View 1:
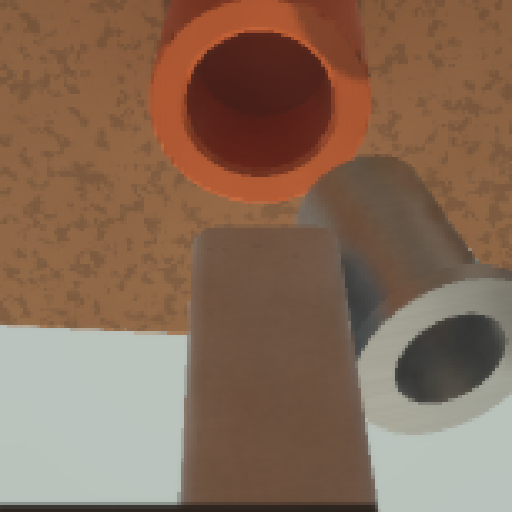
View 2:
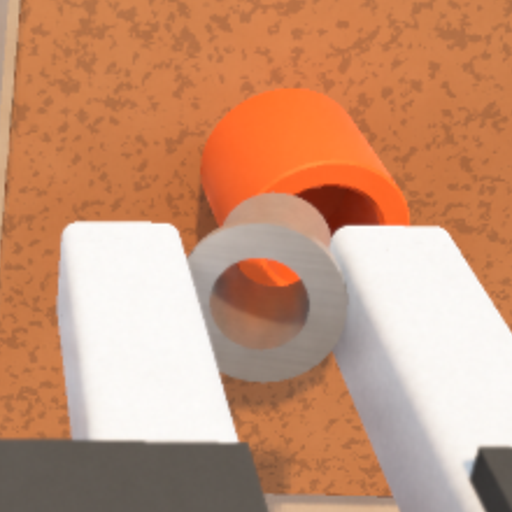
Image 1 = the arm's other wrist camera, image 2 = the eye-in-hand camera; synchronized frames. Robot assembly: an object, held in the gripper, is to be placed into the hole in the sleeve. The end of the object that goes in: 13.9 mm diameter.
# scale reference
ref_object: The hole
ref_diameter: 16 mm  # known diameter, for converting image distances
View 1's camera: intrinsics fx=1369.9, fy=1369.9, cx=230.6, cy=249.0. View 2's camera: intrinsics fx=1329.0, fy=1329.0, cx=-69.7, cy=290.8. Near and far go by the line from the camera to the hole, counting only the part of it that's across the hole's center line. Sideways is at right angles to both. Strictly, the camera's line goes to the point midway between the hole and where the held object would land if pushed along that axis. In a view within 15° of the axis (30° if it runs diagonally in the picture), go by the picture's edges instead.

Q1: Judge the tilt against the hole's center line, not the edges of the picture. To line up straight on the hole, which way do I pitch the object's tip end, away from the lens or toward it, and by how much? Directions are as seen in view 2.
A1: Toward the lens, 20.1°
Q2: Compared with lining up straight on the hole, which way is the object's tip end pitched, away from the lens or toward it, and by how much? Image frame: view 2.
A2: Away from the lens, 20.1°
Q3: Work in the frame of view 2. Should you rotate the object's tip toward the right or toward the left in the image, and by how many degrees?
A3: Toward the left, 10.4°
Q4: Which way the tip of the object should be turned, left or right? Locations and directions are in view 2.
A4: It should be turned to the left.
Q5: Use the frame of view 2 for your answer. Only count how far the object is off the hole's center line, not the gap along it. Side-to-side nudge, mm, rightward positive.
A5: 5.7 mm
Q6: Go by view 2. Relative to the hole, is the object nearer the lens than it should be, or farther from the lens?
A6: Nearer
